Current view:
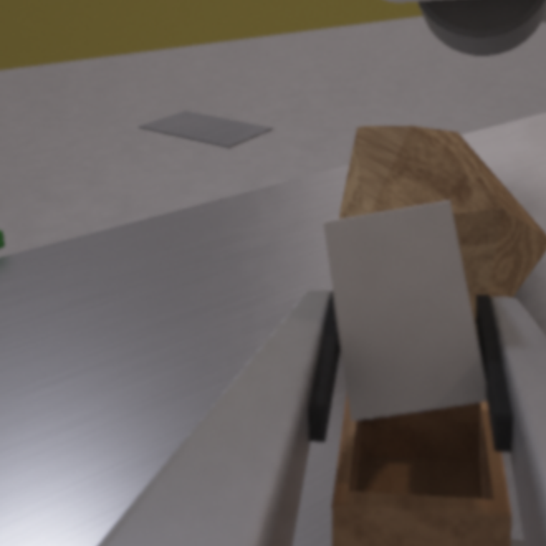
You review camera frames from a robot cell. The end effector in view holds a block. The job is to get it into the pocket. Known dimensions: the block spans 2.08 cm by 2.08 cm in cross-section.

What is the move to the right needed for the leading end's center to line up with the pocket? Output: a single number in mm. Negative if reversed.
-0.2
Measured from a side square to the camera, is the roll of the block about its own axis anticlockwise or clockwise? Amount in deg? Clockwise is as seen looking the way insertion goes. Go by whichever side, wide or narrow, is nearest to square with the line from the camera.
3.5° clockwise
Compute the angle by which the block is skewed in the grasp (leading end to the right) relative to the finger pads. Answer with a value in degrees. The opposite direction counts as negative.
10.7
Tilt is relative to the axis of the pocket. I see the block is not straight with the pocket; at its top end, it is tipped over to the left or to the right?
It is tipped to the left.
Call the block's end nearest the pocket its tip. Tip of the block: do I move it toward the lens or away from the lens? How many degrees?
Away from the lens, 28.7°
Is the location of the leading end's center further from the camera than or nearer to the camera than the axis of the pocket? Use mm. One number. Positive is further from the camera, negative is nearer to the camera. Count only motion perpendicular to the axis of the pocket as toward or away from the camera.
1.5
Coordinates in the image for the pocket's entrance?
(420, 442)
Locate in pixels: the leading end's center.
(422, 398)
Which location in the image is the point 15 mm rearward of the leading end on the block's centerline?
(405, 303)
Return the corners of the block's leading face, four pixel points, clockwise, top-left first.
(366, 397), (482, 379), (489, 401), (351, 421)
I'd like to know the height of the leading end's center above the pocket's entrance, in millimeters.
7.0
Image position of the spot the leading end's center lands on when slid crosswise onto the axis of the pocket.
(420, 405)
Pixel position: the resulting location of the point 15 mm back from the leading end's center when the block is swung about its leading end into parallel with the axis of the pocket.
(423, 316)
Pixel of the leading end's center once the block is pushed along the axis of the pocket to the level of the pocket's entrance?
(421, 435)
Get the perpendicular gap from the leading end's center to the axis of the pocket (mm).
1.5
